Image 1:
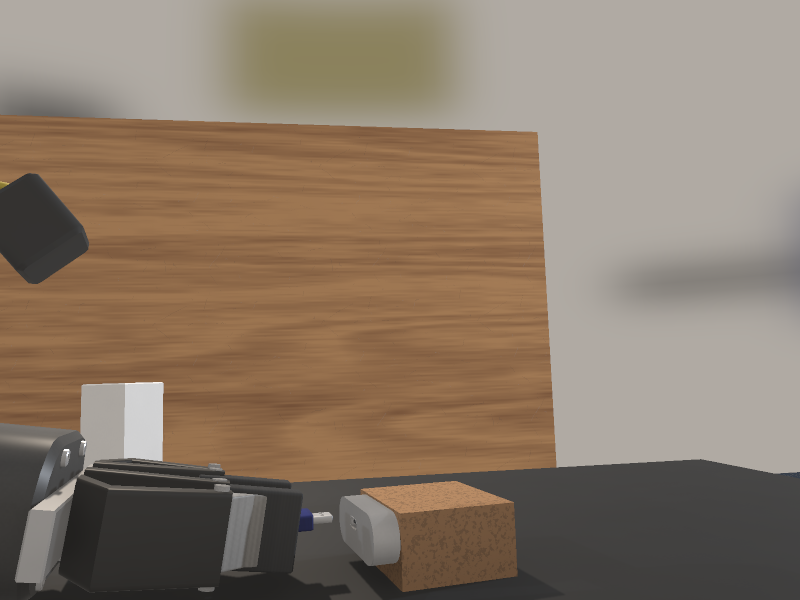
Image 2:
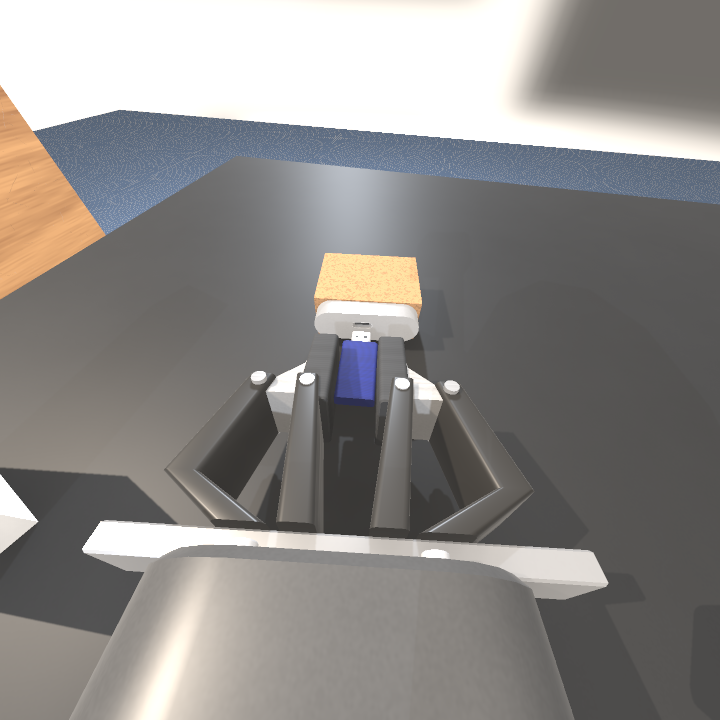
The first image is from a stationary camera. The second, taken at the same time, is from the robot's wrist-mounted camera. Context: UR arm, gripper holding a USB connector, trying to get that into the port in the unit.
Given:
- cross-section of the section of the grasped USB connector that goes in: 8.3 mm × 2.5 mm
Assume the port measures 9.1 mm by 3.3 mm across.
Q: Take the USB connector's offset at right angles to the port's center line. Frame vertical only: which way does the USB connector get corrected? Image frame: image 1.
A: Toward the bottom

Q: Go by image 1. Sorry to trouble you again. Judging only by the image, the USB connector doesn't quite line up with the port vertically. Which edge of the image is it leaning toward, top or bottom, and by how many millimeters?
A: Top, 2.7 mm

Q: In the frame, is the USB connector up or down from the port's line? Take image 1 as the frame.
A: It's up from the line in the frame.
